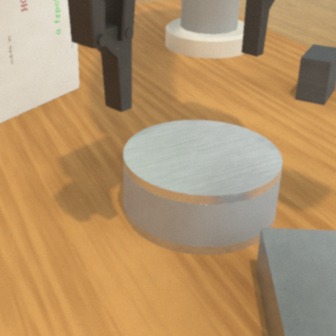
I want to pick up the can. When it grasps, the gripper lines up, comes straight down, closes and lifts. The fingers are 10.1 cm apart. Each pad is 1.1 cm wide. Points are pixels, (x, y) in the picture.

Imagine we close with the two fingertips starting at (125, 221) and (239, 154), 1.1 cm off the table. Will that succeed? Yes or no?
Yes
